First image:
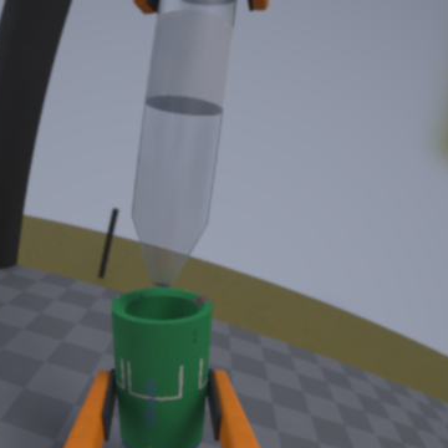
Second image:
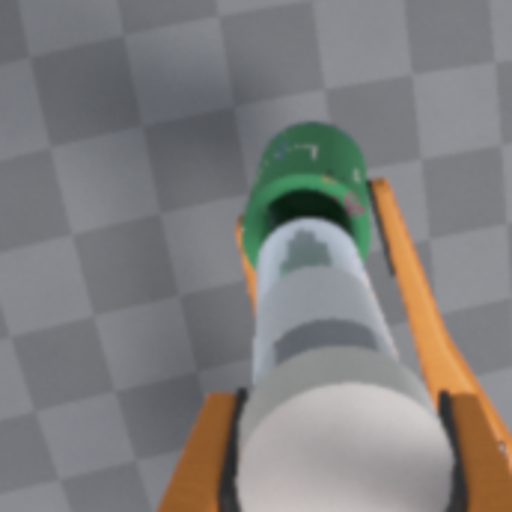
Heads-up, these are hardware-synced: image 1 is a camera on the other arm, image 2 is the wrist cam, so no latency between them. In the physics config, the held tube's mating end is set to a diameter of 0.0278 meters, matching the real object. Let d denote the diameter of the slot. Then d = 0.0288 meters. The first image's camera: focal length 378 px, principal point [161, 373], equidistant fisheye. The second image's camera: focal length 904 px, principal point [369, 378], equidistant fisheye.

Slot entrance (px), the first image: [161, 303]
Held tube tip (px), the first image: [161, 285]
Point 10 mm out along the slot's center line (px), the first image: [161, 278]
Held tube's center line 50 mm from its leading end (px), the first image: [178, 152]
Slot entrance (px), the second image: [305, 235]
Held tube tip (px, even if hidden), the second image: [304, 244]
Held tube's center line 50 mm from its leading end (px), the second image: [314, 299]
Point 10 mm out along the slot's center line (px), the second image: [304, 248]
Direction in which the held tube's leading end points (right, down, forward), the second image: [-0.11, -0.40, 0.91]
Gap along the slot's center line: 7.4 mm
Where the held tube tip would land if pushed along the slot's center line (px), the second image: [305, 235]
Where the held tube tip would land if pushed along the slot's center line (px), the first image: [161, 303]

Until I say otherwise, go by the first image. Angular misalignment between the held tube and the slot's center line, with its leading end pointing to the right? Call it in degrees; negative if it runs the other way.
-7

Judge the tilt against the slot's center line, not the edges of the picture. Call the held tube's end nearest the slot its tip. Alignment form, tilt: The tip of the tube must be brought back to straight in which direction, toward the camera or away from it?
The tip must be brought back 5° away from the camera.

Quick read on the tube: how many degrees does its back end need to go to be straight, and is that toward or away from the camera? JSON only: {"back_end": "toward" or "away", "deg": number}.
{"back_end": "toward", "deg": 5}

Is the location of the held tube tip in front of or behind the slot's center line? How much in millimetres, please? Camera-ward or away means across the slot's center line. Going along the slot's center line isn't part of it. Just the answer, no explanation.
0.0 mm
